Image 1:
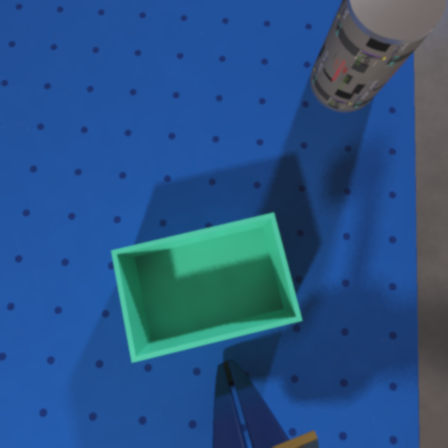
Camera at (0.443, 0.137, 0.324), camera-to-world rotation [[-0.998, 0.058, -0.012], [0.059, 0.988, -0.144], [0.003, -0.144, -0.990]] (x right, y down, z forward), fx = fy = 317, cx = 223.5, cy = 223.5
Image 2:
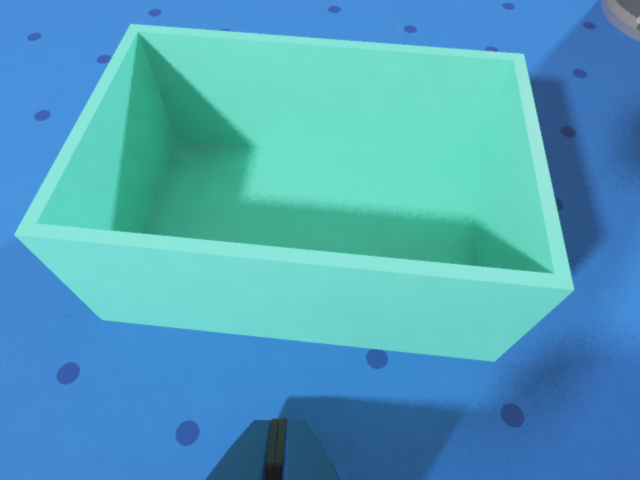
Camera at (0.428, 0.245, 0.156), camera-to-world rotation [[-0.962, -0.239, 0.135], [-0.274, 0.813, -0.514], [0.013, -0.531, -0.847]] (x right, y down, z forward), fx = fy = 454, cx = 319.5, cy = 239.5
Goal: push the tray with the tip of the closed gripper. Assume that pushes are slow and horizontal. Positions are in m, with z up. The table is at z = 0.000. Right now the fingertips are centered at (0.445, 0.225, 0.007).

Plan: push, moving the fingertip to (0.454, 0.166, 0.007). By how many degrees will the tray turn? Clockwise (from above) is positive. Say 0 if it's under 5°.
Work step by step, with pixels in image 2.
The push goes from (279, 432) to (307, 262).
In image 2, it goes mostly up.
The center of mass is at (309, 200). Projected to the push's height, it's at (309, 223).
The push's line passes through the center of mass.
Pushing up, through the center of mass, slides it with almost no turn.
Answer: 0

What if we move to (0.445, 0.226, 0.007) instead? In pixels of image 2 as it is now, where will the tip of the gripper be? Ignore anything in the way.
(278, 436)

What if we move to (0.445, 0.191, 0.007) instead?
(311, 330)
